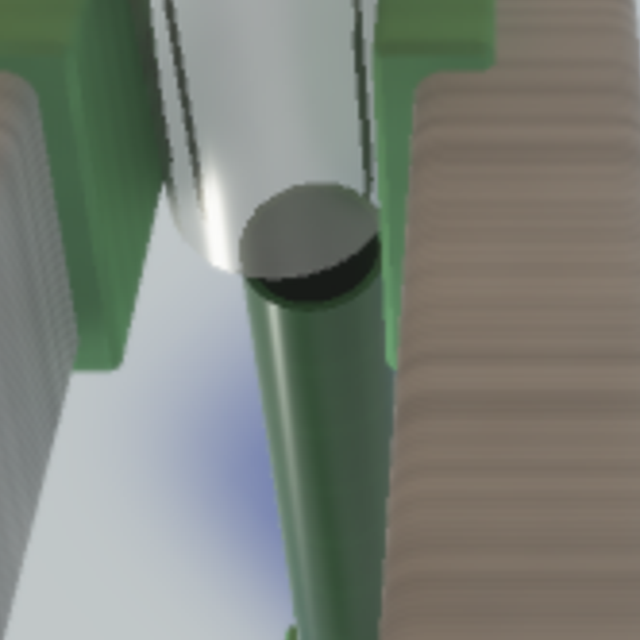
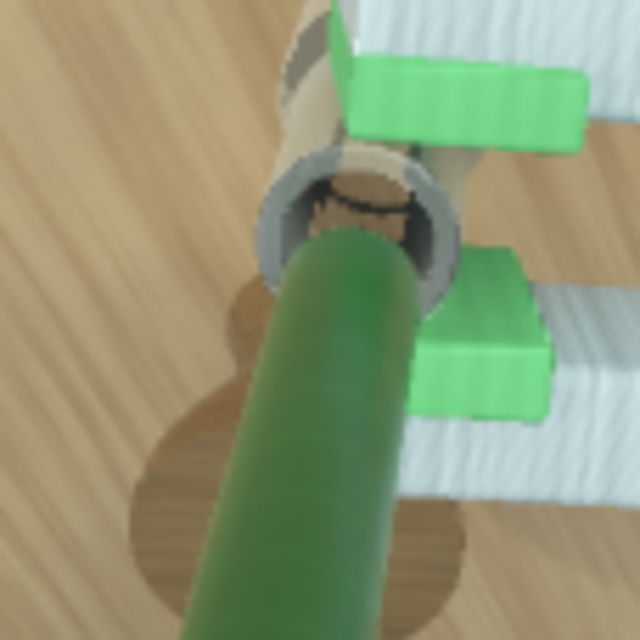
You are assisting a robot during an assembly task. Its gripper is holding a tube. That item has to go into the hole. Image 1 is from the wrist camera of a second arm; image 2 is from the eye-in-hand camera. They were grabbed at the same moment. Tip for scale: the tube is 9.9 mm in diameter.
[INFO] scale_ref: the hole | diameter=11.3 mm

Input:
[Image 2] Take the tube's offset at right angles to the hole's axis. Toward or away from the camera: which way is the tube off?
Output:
Away from the camera
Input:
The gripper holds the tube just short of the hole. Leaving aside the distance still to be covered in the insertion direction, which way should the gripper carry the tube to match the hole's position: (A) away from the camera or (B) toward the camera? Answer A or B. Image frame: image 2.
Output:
B
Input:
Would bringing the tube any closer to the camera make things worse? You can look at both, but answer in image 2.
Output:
No
